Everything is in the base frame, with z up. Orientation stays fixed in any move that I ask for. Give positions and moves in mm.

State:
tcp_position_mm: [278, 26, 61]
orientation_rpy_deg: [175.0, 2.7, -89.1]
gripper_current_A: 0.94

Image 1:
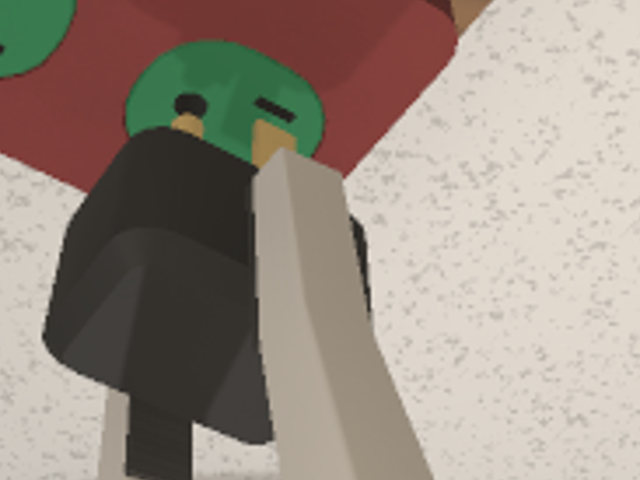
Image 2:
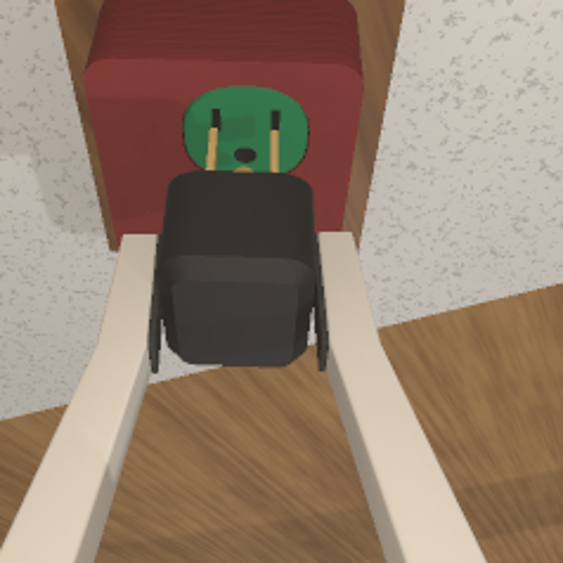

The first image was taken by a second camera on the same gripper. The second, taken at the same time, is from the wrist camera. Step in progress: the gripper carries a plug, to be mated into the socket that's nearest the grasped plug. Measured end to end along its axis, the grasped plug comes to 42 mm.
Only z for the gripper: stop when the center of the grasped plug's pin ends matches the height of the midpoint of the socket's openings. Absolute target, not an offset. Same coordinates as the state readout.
[278, 26, 56]

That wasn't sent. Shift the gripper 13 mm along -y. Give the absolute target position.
[278, 13, 61]
